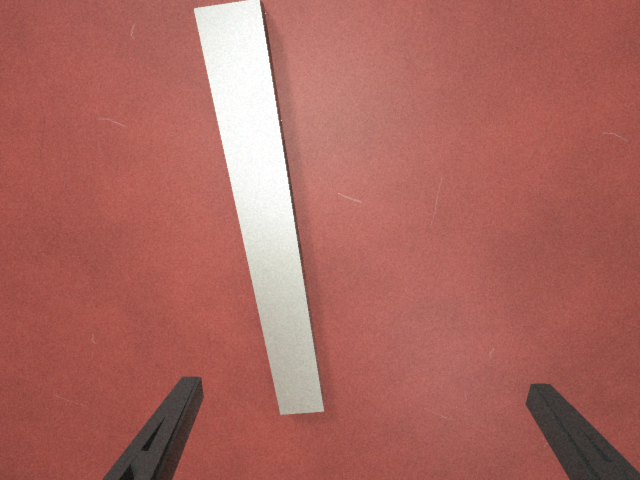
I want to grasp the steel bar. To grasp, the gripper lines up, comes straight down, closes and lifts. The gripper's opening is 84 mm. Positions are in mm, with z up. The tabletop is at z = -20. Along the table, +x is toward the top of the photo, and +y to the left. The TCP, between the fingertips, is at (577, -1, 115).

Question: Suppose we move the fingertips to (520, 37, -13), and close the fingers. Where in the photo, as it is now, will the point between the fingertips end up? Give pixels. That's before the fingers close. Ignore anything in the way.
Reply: (280, 308)

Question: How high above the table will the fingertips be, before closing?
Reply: 7 mm

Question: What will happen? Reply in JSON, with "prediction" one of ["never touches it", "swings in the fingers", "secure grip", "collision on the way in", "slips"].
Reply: {"prediction": "swings in the fingers"}
